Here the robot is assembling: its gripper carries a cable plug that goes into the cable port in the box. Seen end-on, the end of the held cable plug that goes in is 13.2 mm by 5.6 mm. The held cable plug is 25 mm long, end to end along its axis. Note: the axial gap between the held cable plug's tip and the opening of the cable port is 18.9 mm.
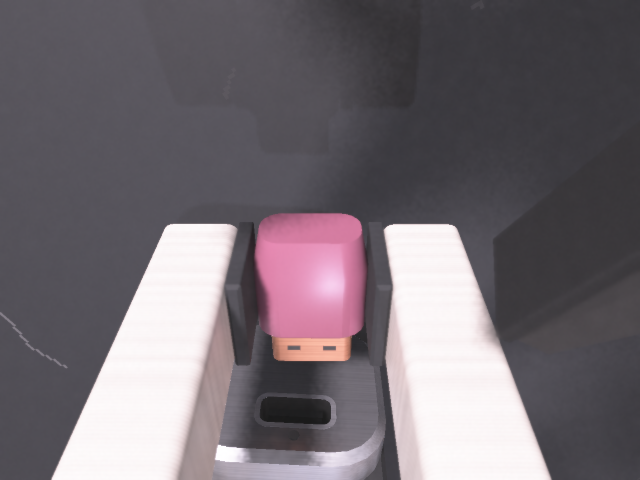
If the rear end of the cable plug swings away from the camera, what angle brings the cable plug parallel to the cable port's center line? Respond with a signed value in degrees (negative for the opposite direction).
5
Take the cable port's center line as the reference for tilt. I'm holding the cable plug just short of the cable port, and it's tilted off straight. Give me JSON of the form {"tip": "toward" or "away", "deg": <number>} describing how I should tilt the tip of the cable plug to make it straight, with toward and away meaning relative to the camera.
{"tip": "toward", "deg": 5}
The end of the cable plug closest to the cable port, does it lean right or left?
It leans right.
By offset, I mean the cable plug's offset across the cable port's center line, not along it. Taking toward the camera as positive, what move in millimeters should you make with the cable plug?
-2.6 mm
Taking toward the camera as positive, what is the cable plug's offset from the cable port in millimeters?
2.6 mm
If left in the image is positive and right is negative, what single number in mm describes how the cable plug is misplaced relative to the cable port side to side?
-2.4 mm
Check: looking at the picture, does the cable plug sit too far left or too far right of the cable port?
Too far right
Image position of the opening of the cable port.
(295, 410)
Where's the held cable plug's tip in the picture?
(312, 349)
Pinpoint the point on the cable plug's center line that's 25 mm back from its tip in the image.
(310, 230)
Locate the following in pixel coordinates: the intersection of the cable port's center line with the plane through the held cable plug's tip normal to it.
(299, 338)
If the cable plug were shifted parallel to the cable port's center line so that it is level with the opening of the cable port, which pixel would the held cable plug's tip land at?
(307, 422)
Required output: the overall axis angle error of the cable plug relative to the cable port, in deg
6°
